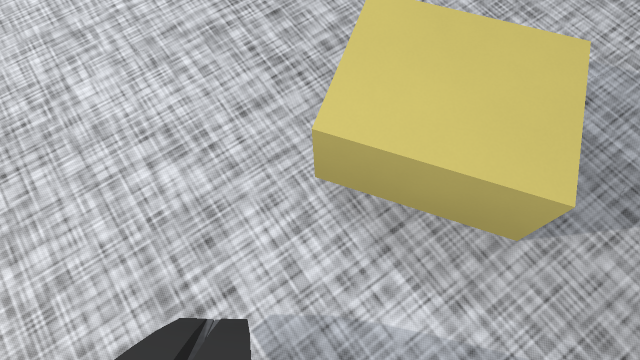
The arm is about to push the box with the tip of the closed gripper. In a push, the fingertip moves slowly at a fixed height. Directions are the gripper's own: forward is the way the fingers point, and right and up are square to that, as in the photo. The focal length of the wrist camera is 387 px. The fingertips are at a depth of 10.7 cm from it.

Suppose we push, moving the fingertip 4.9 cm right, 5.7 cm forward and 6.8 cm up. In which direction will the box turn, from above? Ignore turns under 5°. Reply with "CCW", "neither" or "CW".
CW
